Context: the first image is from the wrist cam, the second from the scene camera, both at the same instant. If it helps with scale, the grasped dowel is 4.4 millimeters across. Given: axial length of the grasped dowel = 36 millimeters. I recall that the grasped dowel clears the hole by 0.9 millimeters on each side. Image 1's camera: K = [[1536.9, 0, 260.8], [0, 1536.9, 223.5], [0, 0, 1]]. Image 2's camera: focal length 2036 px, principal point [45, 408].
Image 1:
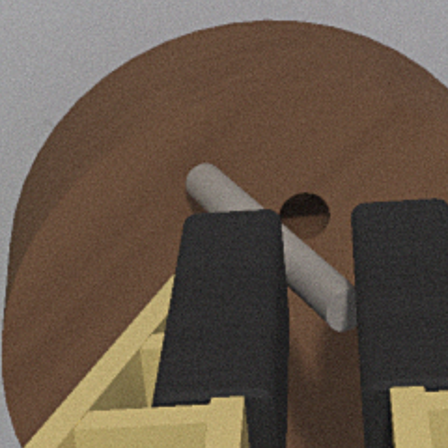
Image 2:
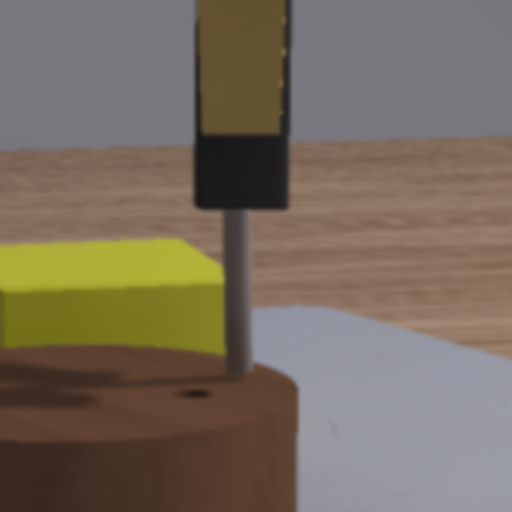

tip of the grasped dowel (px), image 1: [203, 181]
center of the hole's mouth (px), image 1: [304, 216]
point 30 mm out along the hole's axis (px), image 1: [345, 338]
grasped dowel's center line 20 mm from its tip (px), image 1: [276, 247]
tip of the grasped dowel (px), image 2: [238, 368]
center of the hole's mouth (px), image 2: [192, 394]
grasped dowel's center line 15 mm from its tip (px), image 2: [237, 283]
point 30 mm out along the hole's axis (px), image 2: [192, 199]
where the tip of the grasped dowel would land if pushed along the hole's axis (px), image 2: [238, 378]
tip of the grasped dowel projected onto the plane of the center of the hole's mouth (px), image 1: [202, 175]
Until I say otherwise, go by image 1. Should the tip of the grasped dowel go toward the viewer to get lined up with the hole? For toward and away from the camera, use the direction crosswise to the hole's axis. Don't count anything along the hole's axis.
no
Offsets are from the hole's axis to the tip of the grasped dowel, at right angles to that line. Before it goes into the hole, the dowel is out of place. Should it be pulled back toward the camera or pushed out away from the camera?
Pushed out
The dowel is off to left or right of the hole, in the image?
Left
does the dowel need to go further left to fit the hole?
no
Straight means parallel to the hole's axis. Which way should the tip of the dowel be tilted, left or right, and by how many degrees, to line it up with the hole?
Right, 17 degrees
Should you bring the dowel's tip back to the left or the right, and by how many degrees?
The right, 17°
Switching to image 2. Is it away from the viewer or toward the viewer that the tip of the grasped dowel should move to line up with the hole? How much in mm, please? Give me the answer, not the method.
toward, 11.1 mm
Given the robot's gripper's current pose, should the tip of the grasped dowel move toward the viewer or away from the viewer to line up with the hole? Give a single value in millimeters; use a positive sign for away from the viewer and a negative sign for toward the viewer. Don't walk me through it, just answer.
-11.1
